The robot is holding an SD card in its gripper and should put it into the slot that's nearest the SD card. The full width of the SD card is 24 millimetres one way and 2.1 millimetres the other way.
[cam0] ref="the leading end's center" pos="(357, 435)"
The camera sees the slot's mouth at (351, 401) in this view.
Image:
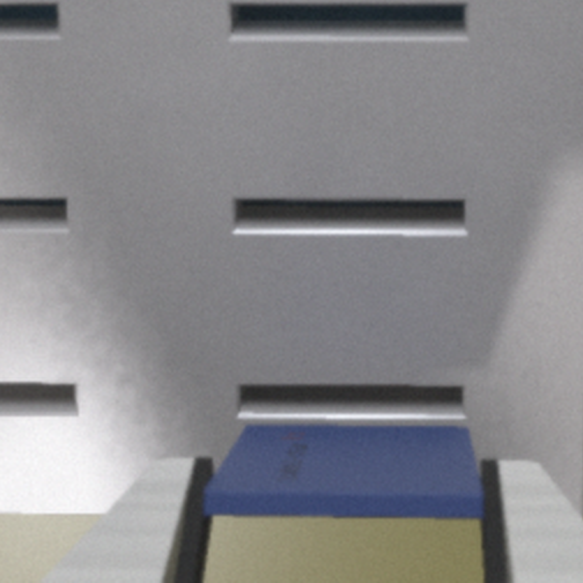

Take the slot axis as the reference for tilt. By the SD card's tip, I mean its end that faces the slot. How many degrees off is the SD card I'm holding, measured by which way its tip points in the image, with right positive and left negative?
2°
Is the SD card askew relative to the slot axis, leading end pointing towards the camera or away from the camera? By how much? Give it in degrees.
21° away
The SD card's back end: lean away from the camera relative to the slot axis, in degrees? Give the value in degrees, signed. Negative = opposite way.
-21
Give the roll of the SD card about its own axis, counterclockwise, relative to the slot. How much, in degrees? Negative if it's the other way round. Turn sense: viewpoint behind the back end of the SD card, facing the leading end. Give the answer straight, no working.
0
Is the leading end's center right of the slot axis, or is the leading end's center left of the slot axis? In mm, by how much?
0.9 mm right
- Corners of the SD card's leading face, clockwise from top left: (247, 423), (468, 426), (468, 446), (246, 444)
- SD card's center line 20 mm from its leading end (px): (349, 475)
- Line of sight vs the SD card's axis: 10°
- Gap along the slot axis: 6.8 mm
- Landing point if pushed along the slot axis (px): (359, 401)
